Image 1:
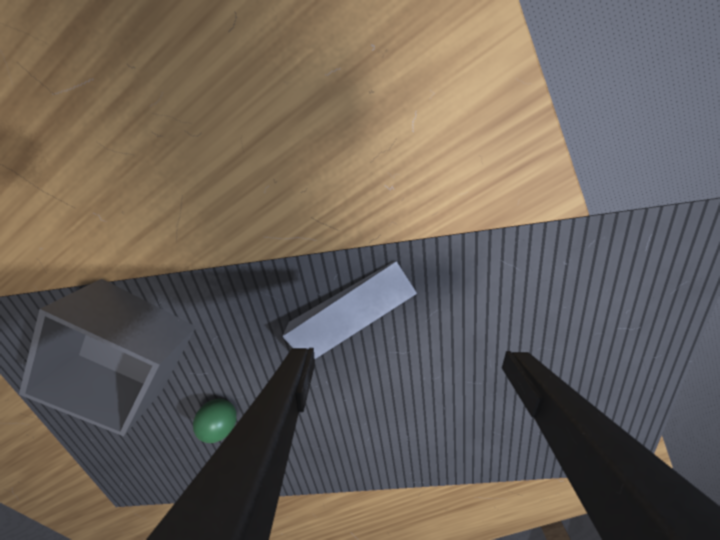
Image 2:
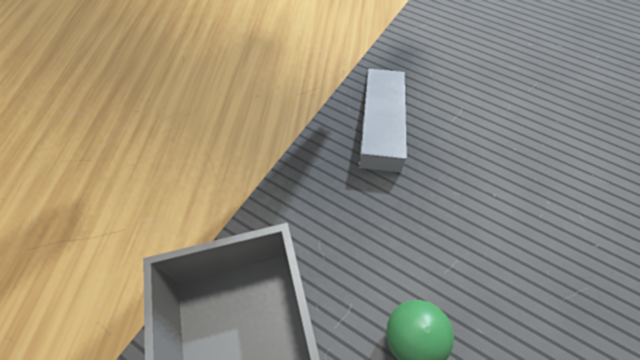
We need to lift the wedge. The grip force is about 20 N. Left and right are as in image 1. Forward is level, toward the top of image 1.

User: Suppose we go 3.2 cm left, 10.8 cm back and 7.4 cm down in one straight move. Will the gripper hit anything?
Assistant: No
